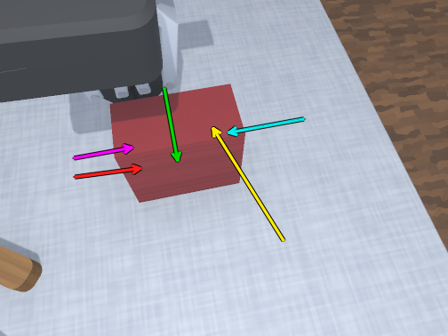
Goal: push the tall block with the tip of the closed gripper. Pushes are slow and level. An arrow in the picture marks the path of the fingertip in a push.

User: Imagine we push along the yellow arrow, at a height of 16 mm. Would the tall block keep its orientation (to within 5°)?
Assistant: No.

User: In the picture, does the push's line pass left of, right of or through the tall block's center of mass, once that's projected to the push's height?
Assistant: Right of it

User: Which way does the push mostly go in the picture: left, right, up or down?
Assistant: up

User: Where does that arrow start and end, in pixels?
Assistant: From (283, 239) to (213, 128)
